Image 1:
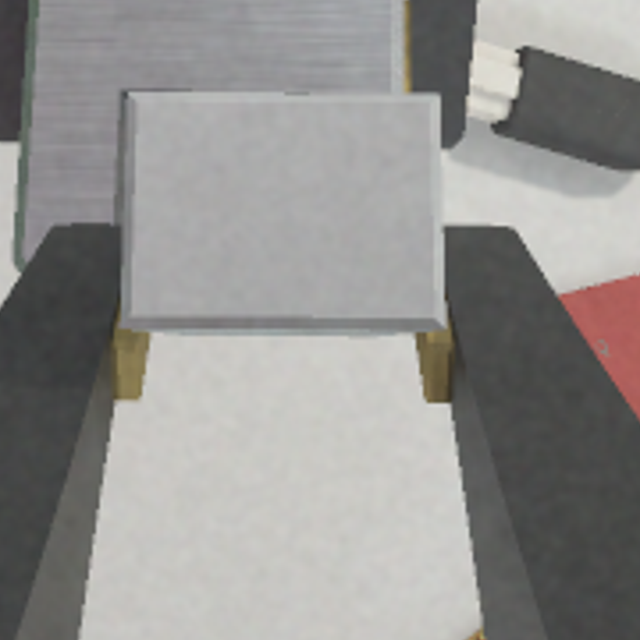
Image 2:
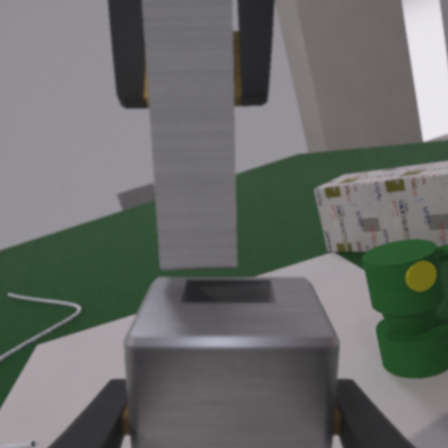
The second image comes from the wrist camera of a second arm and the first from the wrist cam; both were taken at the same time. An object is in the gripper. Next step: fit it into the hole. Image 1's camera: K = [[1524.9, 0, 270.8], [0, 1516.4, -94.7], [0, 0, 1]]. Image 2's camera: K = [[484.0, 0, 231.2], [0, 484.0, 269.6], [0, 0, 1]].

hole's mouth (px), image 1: (216, 167)
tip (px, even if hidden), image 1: (282, 266)
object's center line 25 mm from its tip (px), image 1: (283, 250)
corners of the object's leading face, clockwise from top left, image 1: (198, 204), (368, 205), (369, 330), (196, 329)
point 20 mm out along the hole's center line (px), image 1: (201, 141)
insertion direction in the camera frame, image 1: [0.03, 0.28, 0.96]
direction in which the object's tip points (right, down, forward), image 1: [0.01, 0.28, 0.96]
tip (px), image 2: (200, 262)
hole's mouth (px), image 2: (228, 290)
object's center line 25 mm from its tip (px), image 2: (195, 157)
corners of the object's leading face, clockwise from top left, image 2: (168, 256), (233, 255), (234, 268), (163, 270)
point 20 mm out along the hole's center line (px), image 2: (228, 202)
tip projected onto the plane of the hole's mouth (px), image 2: (200, 277)
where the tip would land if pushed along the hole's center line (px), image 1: (283, 268)

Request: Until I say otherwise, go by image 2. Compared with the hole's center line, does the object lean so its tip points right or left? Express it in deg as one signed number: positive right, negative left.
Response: 1

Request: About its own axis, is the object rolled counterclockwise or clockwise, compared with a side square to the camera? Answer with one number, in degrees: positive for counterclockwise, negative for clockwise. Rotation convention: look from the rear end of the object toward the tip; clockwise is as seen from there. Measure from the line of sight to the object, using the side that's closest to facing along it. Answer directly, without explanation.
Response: -3

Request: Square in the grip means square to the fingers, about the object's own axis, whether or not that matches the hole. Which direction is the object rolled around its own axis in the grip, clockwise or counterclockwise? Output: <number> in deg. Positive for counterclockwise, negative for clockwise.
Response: 0

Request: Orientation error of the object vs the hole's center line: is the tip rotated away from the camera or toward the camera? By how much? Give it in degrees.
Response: 0°

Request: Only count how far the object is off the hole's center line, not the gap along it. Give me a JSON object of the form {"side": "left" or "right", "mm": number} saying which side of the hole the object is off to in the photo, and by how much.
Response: {"side": "left", "mm": 6.6}

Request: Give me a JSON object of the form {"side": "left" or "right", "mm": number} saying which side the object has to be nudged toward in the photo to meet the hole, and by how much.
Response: {"side": "right", "mm": 6.6}

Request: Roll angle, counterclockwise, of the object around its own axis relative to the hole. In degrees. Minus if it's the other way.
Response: 1

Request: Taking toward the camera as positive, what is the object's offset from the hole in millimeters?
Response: -10.1 mm

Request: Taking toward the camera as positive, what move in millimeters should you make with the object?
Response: 10.1 mm
